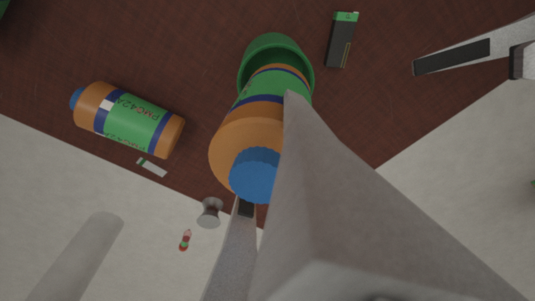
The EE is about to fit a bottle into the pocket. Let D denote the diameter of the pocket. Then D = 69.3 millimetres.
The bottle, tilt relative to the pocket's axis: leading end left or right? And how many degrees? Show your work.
Leading end at (277, 96)
50 mm back along its center line: (271, 122)
If it were straight, that would be at (281, 122)
The difference has a component of 9.7 px left
At about 1.33 px/mm, that's 9.7 / 1.33 = 7.3 mm
Its back end leans asin(7.3 / 50) = 8° that way, so its leading end points right
=> Right, 8°
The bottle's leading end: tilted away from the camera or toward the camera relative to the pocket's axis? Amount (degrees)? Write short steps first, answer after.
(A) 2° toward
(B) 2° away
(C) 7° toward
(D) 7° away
Leading end at (277, 96)
50 mm back along its center line: (271, 122)
If it were straight, that would be at (281, 122)
The difference has a component of 1.6 px toward the camera
At about 1.17 px/mm, that's 1.6 / 1.17 = 1.4 mm
Its back end leans asin(1.4 / 50) = 2° that way, so its leading end points away from the camera
=> B
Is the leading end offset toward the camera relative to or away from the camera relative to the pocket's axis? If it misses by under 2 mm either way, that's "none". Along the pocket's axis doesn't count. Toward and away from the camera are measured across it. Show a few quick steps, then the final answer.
Leading end at (277, 96), pocket at (275, 86)
Gap along the axis ≈ 14.5 mm
Pushed straight in, it lands at (276, 91)
Its miss has a component of 5.1 px away from the camera
Scale that way ≈ 0.98 px/mm
Offset = 5.1 / 0.98 = 5.2 mm
=> Away
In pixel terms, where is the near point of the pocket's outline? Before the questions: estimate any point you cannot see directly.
(269, 48)
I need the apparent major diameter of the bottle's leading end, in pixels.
60 px
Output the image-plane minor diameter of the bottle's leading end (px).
58 px
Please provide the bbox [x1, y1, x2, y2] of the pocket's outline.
[240, 47, 310, 117]
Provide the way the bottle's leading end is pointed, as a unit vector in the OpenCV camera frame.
[0.13, -0.60, 0.79]
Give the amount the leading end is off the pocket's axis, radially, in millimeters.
5.2 mm
